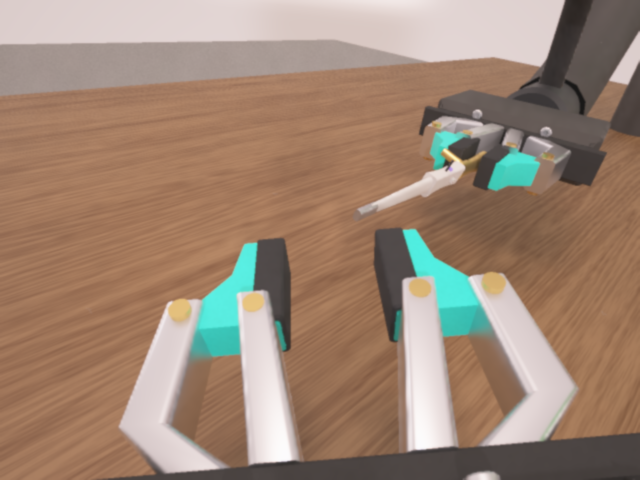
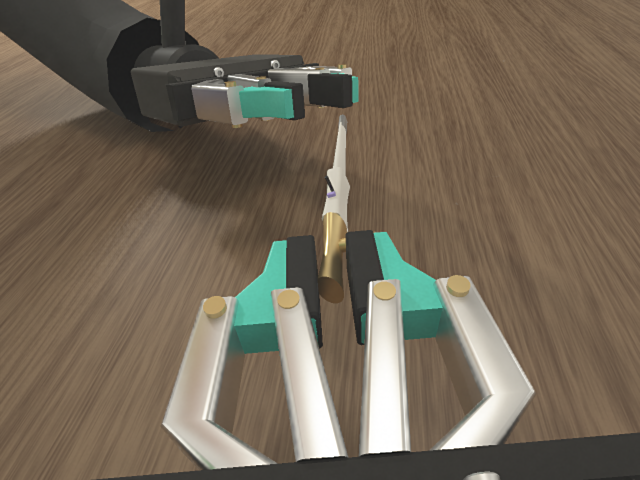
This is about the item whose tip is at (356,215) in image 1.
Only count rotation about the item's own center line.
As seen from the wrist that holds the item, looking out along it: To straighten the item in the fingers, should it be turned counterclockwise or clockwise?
Clockwise
